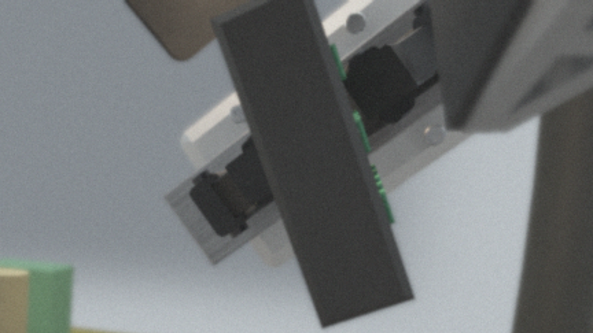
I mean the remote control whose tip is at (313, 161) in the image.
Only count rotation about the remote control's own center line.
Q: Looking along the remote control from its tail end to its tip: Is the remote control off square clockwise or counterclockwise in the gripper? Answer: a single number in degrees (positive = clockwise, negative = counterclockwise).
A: -15
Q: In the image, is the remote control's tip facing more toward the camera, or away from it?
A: Toward
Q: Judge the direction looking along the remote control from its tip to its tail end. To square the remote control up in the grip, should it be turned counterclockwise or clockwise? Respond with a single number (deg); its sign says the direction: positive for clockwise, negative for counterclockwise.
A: -15
